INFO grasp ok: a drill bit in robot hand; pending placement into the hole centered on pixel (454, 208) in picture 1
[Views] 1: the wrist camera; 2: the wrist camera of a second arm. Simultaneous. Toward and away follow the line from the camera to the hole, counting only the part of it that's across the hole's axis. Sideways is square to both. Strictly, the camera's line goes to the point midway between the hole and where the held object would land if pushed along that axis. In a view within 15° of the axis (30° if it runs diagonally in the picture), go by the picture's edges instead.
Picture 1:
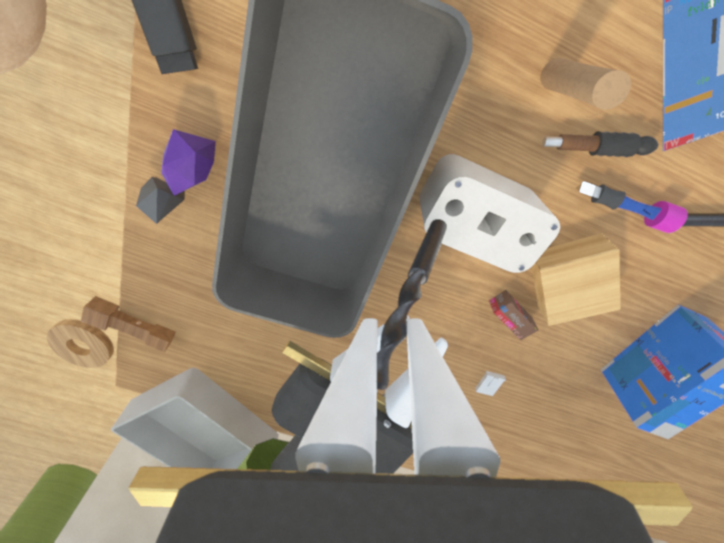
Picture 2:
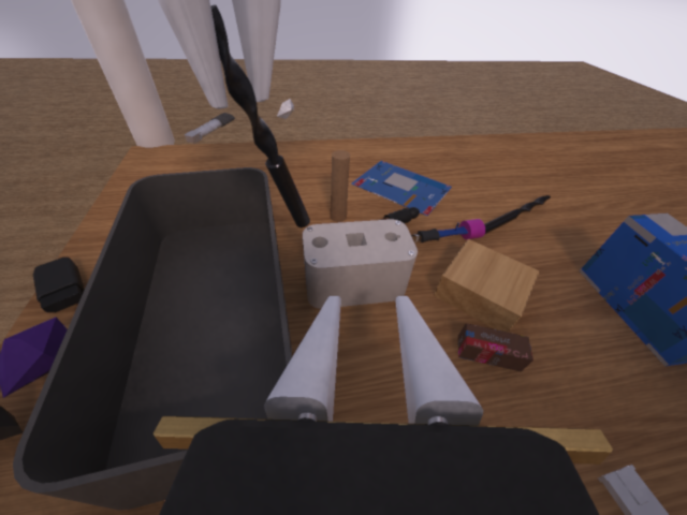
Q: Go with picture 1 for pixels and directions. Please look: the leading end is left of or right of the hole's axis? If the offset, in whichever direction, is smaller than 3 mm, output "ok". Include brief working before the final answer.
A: Leading end at [438, 225], hole at [454, 208]
Gap along the axis ≈ 21.8 mm
Pushed straight in, it lands at [434, 208]
Its miss has a component of 19.4 px left
Scale that way ≈ 1.8 px/mm
Offset = 19.4 / 1.8 = 10.8 mm
So: Left
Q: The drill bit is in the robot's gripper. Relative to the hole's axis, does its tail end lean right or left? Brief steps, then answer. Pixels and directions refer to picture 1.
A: Leading end at [438, 225]
50 mm back along its center line: [416, 280]
If it were straight, that would be at [453, 279]
The difference has a component of 35.8 px left
At about 2.4 px/mm, that's 35.8 / 2.4 = 14.9 mm
Its tail end leans asin(14.9 / 50) = 17° that way, so its leading end points right
So: Left
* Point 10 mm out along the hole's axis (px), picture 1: [457, 215]
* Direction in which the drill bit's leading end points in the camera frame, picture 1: [0.35, -0.56, 0.75]
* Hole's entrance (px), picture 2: [319, 242]
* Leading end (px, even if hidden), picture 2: [303, 222]
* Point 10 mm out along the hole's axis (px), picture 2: [319, 230]
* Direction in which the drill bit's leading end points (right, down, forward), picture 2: [0.18, 0.52, 0.83]
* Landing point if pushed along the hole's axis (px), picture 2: [305, 248]
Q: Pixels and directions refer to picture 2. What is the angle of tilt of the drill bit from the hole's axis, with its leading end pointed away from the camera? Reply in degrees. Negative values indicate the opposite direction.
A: 11
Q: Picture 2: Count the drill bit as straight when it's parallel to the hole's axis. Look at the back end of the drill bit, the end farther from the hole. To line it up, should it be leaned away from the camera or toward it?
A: Away
